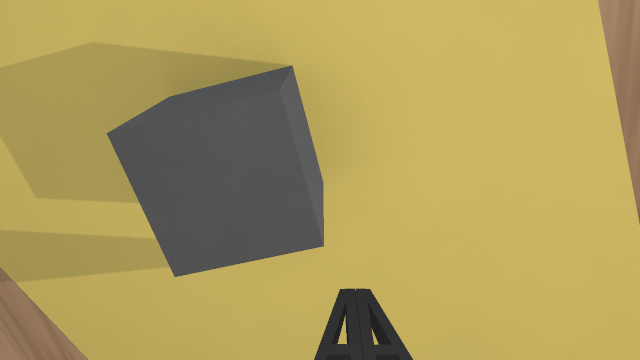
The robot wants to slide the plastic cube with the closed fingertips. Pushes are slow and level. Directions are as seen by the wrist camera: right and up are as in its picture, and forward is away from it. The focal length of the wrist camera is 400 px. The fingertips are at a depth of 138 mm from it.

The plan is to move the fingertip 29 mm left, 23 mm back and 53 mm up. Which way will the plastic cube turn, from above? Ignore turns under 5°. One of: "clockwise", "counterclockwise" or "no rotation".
counterclockwise

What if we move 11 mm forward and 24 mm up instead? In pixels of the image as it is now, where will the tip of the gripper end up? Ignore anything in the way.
(352, 221)

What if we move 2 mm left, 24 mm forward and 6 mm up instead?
(345, 262)

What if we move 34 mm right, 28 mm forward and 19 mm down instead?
(431, 320)
